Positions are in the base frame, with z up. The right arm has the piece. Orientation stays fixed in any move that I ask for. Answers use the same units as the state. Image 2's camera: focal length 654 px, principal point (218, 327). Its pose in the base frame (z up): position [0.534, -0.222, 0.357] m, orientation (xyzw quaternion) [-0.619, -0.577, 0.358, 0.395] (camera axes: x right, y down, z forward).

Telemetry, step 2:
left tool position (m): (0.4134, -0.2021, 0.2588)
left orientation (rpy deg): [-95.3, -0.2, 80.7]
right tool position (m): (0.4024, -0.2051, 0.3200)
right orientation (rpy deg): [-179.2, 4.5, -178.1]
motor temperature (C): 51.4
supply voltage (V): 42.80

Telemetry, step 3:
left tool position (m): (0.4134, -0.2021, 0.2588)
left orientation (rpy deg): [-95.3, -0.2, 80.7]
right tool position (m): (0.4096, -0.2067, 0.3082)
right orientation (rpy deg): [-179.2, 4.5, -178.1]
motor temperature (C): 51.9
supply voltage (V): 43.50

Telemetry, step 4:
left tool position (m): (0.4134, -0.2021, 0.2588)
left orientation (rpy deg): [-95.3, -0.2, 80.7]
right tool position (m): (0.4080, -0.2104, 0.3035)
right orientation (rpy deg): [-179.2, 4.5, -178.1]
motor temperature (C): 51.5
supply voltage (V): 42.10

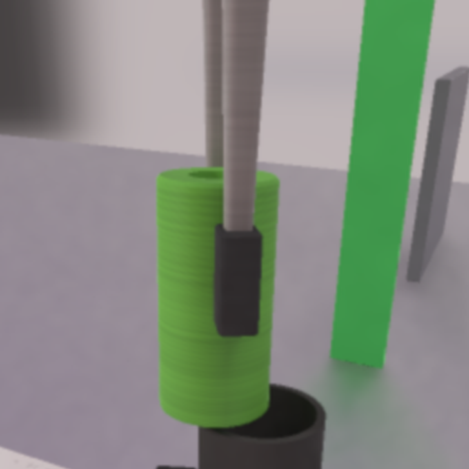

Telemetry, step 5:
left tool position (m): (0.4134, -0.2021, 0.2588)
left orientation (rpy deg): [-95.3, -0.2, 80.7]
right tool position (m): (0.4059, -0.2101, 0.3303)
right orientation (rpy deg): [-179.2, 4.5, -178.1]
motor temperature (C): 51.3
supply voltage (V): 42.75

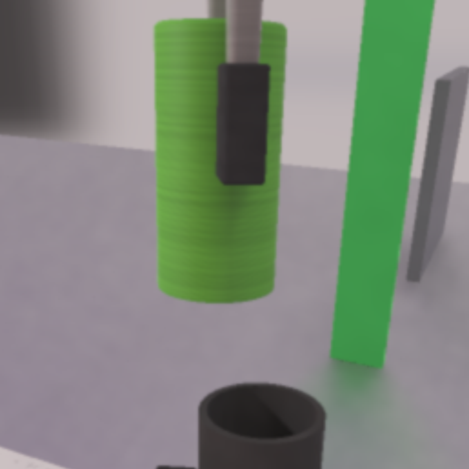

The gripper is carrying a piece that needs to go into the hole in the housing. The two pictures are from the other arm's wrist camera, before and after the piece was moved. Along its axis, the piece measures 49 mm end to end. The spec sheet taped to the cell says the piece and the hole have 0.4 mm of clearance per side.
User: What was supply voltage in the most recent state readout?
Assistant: 42.75 V

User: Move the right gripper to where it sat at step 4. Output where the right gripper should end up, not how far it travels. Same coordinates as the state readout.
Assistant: (0.4080, -0.2104, 0.3035)
